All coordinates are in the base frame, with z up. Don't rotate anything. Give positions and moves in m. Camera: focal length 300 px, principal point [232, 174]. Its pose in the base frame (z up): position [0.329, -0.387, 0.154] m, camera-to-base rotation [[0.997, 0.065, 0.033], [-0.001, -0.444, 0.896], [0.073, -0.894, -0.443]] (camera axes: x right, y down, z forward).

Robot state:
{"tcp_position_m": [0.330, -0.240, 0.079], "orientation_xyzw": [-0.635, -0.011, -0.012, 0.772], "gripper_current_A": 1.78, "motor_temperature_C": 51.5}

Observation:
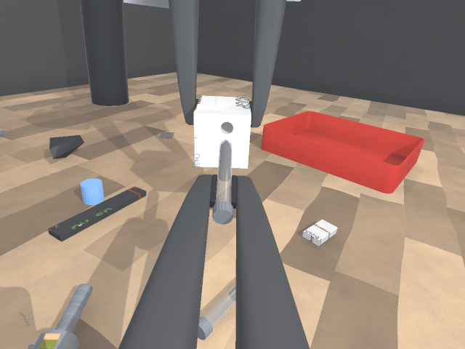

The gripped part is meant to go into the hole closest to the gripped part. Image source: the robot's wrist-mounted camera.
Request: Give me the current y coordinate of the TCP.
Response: -0.240
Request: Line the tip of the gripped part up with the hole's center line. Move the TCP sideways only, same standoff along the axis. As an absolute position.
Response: [0.330, -0.240, 0.079]
